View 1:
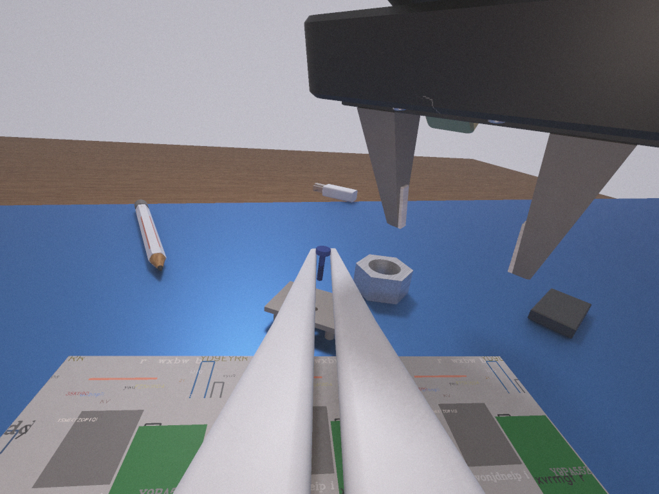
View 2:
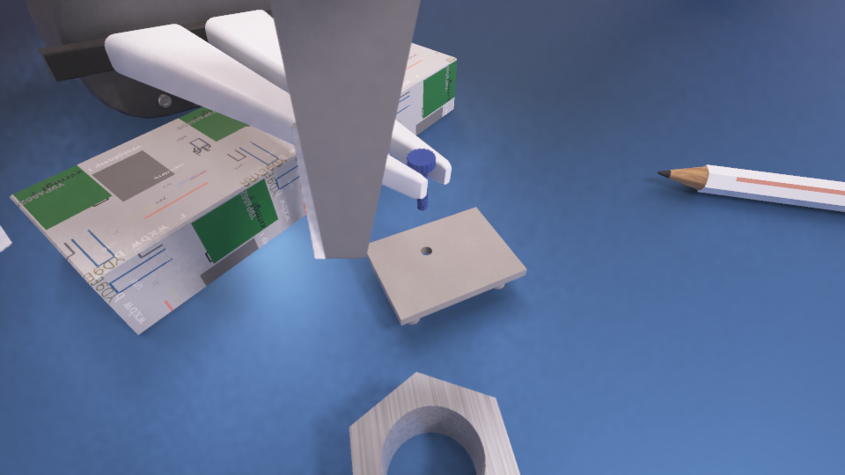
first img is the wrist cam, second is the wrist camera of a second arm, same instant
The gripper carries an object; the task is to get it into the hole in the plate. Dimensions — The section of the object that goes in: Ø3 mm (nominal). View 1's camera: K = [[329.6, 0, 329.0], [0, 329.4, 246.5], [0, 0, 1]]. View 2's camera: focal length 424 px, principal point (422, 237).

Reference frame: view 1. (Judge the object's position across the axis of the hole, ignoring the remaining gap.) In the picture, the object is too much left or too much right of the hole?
Too much right
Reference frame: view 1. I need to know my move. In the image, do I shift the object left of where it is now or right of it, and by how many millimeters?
Left of it, 1 mm
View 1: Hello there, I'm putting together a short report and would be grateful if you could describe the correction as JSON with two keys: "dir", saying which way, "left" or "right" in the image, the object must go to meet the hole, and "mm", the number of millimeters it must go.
{"dir": "left", "mm": 1}
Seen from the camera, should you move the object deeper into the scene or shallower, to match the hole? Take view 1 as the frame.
Deeper
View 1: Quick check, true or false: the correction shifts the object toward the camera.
False
